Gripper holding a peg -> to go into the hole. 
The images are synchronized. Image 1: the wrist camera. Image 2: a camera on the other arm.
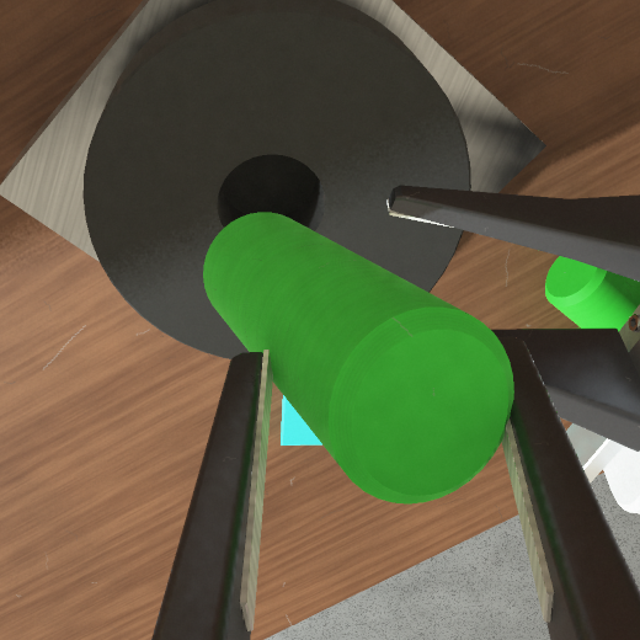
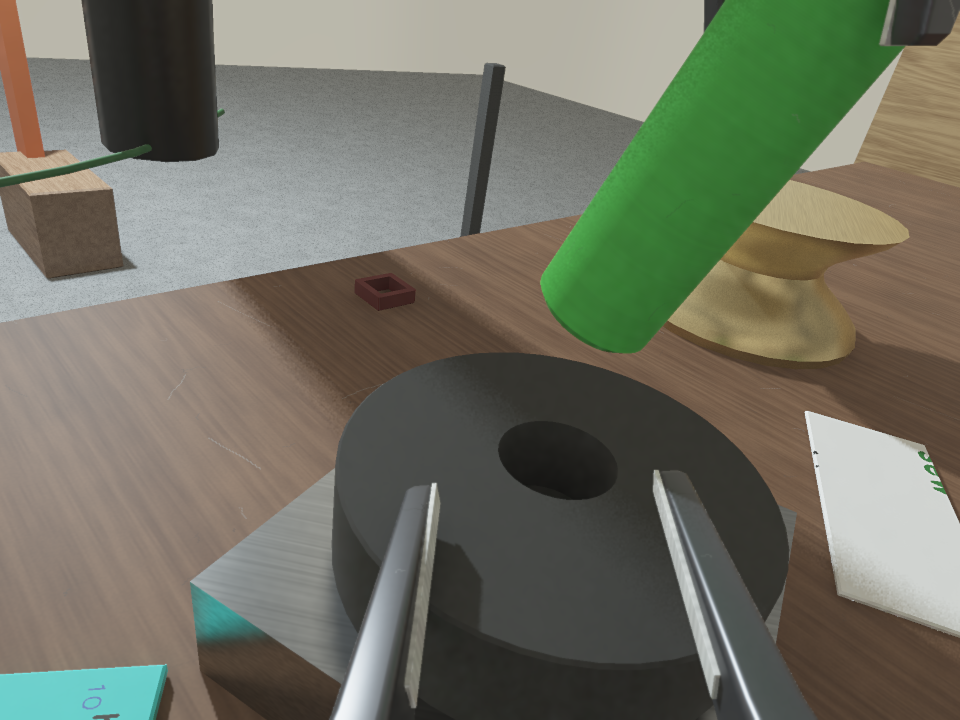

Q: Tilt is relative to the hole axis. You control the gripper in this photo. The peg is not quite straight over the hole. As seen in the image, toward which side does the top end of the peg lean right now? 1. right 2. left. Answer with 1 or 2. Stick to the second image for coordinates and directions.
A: 1
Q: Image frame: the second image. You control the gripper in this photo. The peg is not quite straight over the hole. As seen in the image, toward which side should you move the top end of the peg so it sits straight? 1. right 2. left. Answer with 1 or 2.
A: 2
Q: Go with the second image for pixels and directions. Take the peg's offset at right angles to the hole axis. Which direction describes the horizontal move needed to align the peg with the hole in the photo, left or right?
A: Right
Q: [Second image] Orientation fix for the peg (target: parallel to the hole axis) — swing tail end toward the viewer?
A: no
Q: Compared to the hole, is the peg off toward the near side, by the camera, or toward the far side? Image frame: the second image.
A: Toward the far side, 4 mm.
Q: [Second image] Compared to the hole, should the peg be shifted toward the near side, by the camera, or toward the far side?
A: Toward the near side, 4 mm.
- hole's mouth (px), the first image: (271, 204)
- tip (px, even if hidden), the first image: (259, 268)
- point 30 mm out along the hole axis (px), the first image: (279, 268)
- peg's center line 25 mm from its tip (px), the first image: (298, 301)
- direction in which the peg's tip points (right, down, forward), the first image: [-0.30, -0.13, 0.94]
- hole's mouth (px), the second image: (558, 457)
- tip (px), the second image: (588, 315)
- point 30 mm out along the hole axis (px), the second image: (592, 330)
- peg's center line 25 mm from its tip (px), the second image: (671, 207)
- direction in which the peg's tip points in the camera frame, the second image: [-0.45, 0.67, 0.59]
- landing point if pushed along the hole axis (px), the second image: (554, 445)
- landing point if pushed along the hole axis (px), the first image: (254, 203)
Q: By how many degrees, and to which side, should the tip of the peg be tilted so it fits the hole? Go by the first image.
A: 14.4° to the right
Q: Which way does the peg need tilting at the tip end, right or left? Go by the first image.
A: Right
